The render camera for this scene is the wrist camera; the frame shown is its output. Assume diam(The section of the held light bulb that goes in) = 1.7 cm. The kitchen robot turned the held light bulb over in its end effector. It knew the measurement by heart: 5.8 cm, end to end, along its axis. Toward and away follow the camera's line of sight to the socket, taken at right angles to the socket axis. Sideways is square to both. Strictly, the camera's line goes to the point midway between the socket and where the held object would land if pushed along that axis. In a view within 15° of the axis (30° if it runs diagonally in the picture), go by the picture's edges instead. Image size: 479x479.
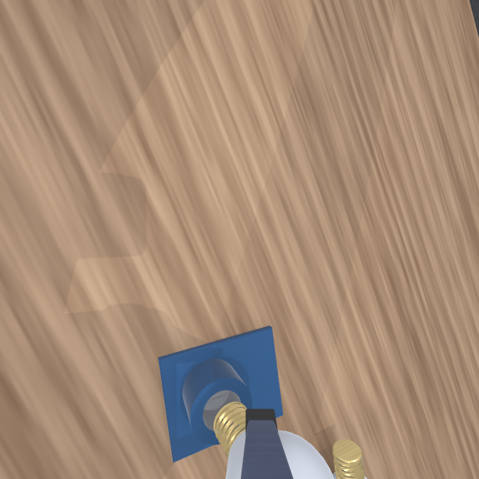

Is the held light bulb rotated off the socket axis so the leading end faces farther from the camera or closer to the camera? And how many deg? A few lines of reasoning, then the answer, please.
Leading end at (229,418)
10 mm back along its center line: (240,435)
If it were straight, that would be at (237,433)
The difference has a component of 3.5 px farther from the camera
At about 2.15 px/mm, that's 3.5 / 2.15 = 1.6 mm
Its rear end leans asin(1.6 / 10) = 9° that way, so its leading end points closer to the camera
Answer: Closer, 9 deg
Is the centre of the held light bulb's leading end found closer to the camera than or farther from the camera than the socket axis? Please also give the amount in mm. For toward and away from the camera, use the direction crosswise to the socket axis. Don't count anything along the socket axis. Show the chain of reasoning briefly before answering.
Leading end at (229,418), socket at (222,410)
Gap along the axis ≈ 3.8 mm
Pushed straight in, it lands at (227,413)
Its miss has a component of 5.1 px farther from the camera
Scale that way ≈ 1.97 px/mm
Offset = 5.1 / 1.97 = 2.6 mm
Answer: Farther, 2.6 mm
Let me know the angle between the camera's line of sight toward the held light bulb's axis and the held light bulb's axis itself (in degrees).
47 deg
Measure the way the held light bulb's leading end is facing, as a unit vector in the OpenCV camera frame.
[-0.48, -0.10, 0.87]
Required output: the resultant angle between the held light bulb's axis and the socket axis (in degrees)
10 deg
